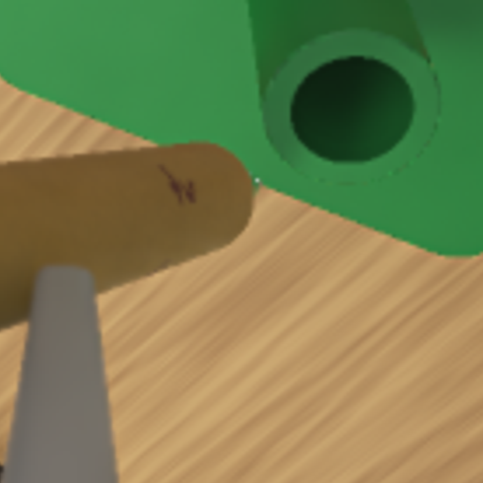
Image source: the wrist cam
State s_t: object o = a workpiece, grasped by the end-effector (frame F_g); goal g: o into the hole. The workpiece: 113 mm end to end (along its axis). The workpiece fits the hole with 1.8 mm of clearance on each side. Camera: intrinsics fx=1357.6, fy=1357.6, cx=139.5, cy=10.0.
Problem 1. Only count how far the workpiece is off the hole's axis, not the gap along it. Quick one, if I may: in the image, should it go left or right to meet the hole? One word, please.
right

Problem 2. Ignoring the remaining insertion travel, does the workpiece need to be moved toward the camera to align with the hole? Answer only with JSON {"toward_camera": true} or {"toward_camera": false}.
{"toward_camera": true}

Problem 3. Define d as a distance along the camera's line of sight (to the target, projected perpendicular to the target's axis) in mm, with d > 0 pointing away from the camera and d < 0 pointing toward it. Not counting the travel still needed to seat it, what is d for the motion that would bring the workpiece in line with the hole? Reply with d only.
-9

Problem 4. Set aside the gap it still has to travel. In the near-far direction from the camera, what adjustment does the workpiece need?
Move it nearer the camera.

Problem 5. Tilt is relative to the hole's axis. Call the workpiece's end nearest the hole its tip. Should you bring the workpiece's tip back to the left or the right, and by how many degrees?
The left, 13°

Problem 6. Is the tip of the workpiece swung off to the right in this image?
Yes.

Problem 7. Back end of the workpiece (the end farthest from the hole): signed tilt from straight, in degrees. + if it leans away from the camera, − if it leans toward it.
-32°
